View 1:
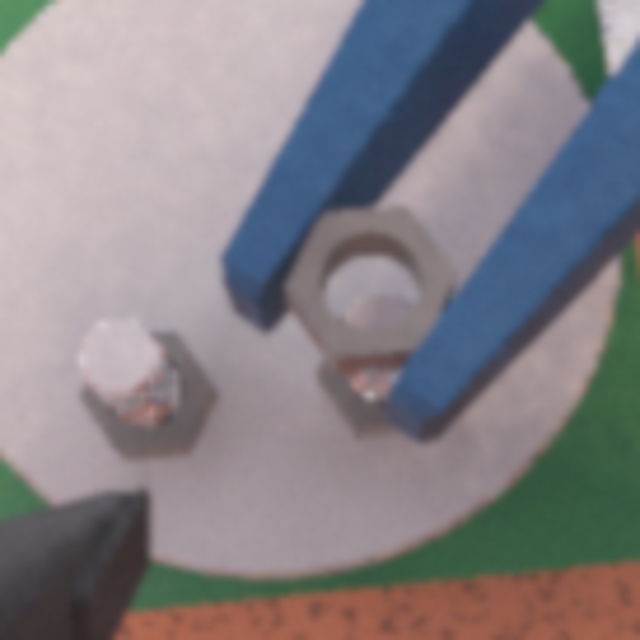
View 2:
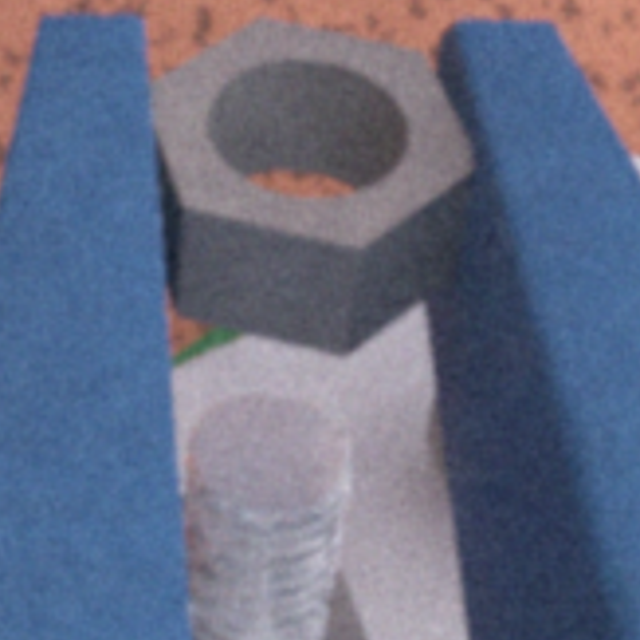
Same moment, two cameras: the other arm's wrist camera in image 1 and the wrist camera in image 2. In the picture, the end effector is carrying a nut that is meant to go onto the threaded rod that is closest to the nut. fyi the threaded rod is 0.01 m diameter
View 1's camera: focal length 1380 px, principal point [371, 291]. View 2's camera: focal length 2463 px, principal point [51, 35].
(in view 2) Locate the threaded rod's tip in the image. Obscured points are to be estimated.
[269, 451]
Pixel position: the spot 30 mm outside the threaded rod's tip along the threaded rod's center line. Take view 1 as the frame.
[380, 254]
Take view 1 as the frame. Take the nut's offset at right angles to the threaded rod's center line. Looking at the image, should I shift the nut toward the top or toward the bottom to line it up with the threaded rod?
Shift it toward the top of the image.
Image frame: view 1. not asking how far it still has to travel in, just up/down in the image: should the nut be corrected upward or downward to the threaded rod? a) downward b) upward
b
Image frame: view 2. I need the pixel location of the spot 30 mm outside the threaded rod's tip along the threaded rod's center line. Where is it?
[315, 69]
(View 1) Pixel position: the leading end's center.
[371, 301]
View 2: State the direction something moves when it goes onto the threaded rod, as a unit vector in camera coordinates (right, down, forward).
[-0.02, 0.76, 0.65]
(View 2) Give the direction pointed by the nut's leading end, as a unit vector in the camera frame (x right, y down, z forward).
[-0.01, 0.76, 0.65]
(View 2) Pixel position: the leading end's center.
[295, 239]
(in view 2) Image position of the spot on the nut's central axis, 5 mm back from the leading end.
[302, 174]
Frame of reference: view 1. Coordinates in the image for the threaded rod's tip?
[382, 329]
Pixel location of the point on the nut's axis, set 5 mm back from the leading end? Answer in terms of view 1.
[371, 289]
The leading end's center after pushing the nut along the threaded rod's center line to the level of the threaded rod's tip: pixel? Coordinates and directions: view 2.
[272, 430]
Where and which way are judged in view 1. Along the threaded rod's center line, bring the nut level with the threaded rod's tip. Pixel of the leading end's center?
[373, 338]
